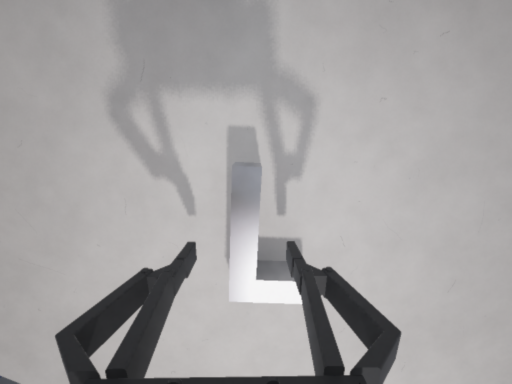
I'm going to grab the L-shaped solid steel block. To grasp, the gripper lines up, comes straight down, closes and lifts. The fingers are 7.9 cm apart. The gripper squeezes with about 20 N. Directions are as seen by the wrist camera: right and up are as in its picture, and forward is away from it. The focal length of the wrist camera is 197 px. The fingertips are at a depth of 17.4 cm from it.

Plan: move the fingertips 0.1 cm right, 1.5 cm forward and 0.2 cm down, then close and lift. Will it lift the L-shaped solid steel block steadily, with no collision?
Yes.

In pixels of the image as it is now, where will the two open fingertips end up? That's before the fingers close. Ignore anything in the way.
[202, 247] and [284, 247]

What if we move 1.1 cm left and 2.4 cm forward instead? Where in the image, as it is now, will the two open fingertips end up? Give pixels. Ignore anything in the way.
[192, 243] and [271, 243]

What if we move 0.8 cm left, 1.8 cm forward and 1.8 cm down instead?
[194, 263] and [275, 262]
